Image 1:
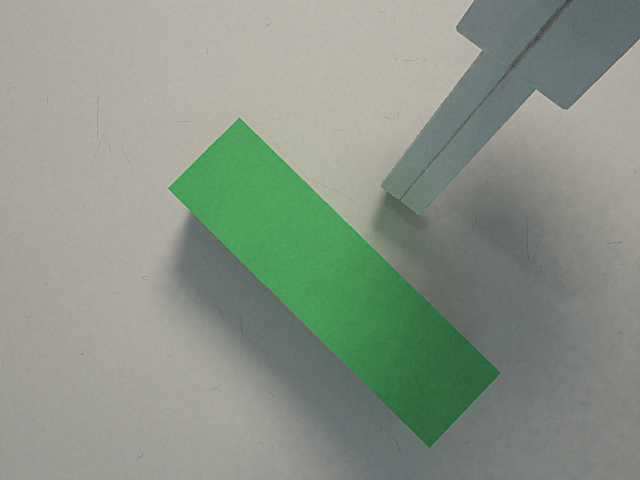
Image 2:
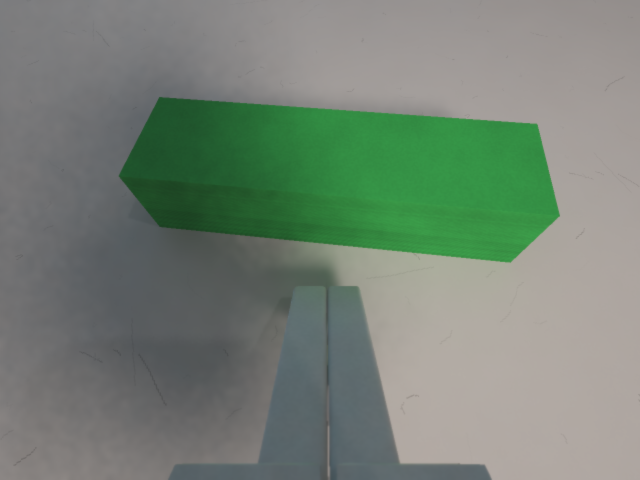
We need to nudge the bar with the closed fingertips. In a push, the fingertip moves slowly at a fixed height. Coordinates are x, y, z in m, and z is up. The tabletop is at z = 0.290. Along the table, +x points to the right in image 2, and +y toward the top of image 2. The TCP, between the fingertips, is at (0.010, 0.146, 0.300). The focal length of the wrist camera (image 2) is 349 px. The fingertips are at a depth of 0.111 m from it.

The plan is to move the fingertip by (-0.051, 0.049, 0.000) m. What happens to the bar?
It slides, and turns clockwise by about 15° (seen from above).

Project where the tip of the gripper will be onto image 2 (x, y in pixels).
(194, 187)
